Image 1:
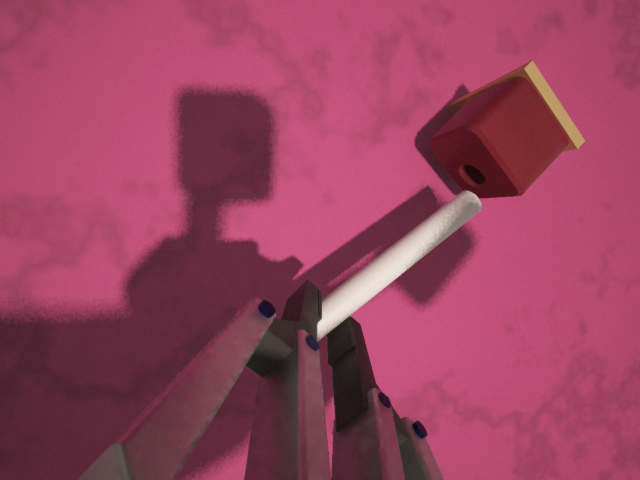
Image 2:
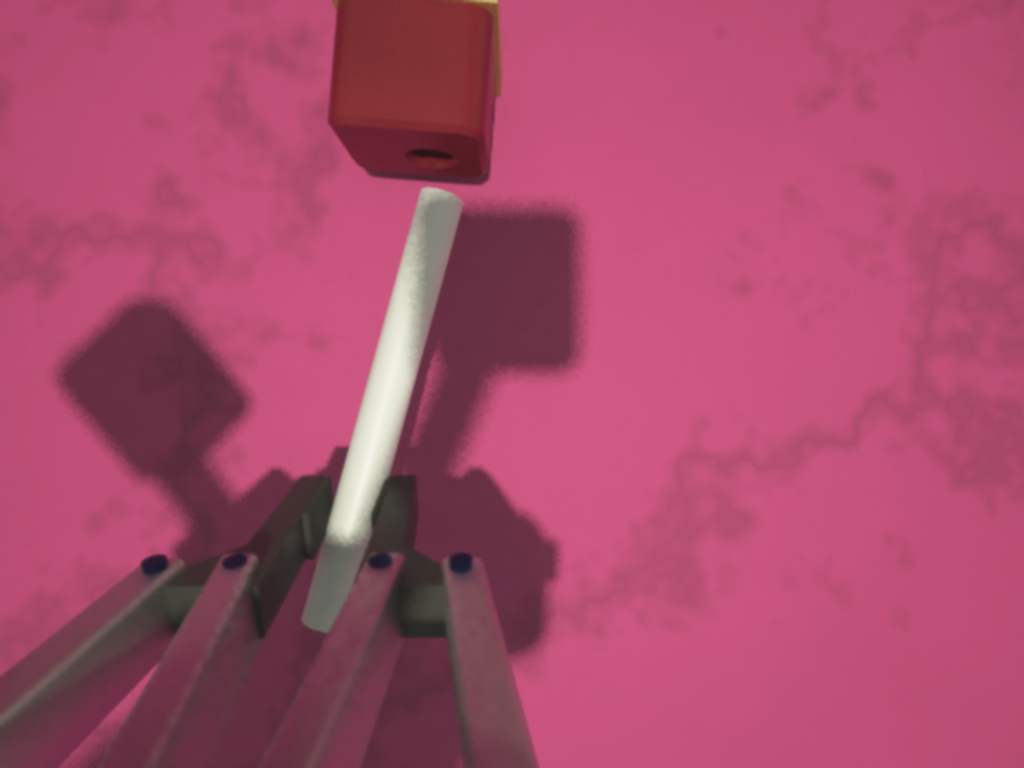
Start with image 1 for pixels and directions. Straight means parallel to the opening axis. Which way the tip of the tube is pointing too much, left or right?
It points too much to the right.
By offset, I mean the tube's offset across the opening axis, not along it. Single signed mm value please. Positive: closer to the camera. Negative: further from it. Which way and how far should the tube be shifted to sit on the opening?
-4
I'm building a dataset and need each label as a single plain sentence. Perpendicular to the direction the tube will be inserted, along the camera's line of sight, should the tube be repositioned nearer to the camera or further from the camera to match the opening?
It should be repositioned further from the camera.
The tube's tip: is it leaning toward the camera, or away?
away
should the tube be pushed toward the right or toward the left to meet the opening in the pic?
toward the left
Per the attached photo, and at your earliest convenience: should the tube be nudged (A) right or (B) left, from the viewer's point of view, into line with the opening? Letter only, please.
B
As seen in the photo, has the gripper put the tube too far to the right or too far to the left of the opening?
It has put it too far to the right.
